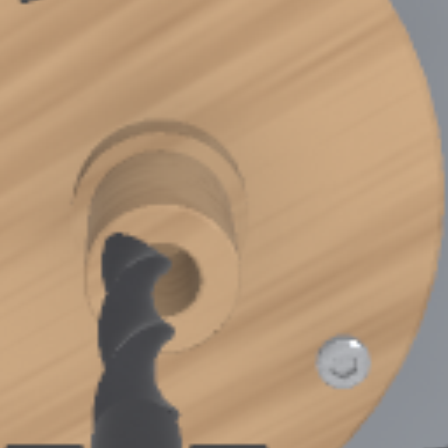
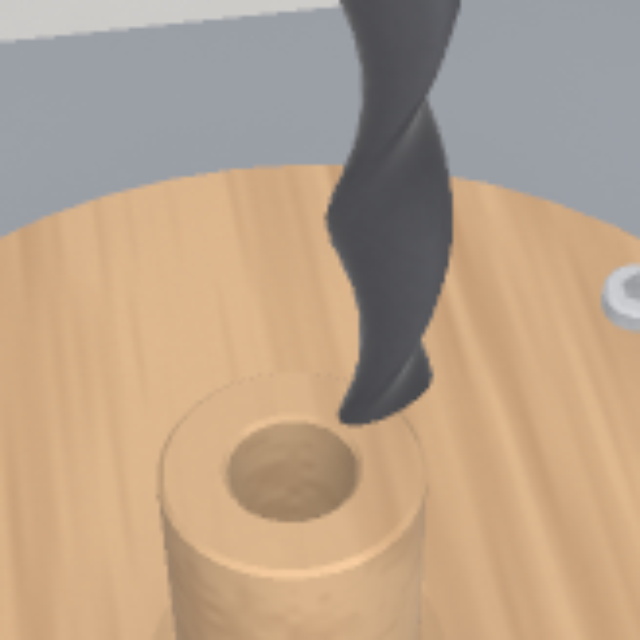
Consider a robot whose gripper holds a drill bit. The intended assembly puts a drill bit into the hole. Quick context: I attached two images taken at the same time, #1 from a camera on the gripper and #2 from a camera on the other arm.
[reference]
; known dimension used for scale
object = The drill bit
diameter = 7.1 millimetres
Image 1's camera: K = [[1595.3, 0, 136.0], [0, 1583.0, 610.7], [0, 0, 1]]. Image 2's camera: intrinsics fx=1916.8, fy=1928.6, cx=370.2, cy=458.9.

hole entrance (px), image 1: (162, 282)
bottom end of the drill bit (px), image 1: (136, 254)
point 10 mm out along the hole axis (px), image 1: (163, 317)
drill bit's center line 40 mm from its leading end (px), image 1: (136, 422)
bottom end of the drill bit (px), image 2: (385, 394)
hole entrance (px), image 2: (292, 466)
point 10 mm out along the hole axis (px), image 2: (288, 355)
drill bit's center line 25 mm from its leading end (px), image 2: (392, 58)
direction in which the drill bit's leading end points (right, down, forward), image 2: [-0.01, 0.65, 0.76]
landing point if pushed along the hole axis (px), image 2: (384, 456)
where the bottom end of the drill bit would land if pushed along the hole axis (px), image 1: (136, 236)
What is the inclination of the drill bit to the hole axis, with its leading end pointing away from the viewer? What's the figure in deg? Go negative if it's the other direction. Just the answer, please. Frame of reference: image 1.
0.0
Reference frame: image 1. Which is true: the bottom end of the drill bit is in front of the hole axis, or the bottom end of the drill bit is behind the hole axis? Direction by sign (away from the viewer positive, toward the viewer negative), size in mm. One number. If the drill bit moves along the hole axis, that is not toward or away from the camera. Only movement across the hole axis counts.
-5.2
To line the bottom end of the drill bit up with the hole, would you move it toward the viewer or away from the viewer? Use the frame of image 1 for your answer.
away
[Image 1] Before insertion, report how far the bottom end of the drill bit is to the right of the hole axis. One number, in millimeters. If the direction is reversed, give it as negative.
-2.7
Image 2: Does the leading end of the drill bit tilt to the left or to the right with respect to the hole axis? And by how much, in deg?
0.0 degrees
